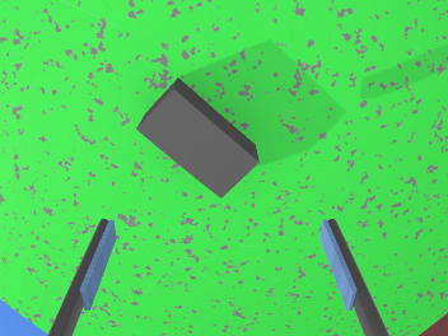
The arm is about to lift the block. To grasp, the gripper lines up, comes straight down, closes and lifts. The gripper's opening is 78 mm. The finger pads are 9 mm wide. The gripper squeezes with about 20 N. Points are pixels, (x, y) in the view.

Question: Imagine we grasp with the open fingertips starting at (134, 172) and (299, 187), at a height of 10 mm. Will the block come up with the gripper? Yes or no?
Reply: No
